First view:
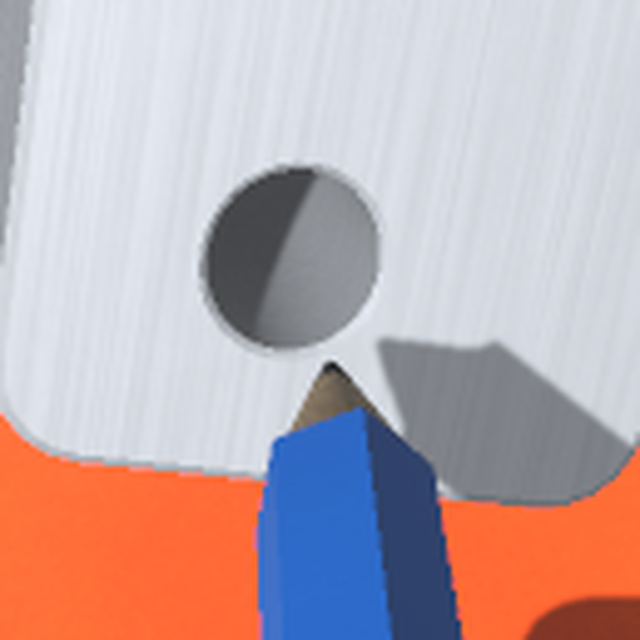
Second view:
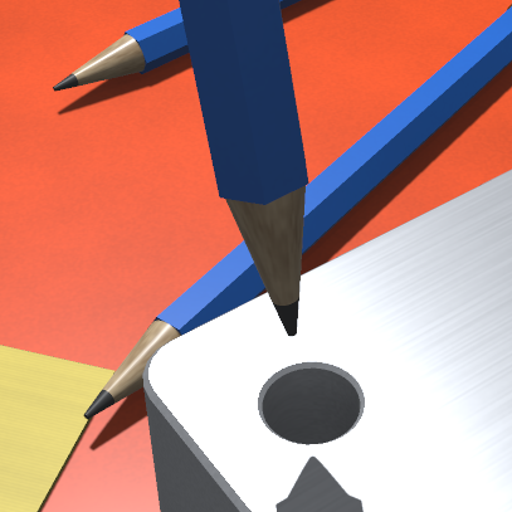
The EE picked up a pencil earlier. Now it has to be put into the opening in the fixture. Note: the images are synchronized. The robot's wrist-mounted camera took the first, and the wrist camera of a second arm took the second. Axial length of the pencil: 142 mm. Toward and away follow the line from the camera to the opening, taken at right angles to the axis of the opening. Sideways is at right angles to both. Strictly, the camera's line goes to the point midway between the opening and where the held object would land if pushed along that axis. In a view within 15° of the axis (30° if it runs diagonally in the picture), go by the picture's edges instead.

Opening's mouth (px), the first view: (295, 263)
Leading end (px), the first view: (331, 369)
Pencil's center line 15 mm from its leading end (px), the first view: (341, 472)
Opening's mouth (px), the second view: (311, 402)
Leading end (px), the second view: (292, 333)
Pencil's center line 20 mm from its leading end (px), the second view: (260, 162)
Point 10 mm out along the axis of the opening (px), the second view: (309, 334)
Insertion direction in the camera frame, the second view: [0.00, 0.79, 0.61]
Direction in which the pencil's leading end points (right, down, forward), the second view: [0.12, 0.85, 0.51]
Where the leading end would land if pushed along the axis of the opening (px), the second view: (294, 412)
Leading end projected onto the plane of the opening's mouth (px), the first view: (290, 301)
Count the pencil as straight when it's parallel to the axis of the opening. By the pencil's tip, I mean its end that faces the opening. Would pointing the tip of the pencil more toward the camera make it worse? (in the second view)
Yes
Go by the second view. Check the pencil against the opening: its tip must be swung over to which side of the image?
Left
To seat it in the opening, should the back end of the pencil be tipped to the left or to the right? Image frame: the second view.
right
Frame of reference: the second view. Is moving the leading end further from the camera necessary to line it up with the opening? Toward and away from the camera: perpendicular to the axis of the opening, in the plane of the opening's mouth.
Yes
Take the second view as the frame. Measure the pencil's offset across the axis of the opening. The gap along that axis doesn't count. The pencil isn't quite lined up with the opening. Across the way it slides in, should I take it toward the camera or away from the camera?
away
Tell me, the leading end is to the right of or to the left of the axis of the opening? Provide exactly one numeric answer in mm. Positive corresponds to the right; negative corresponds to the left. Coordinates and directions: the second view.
-1.7
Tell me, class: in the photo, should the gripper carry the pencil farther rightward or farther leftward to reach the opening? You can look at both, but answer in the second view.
It should carry it farther rightward.
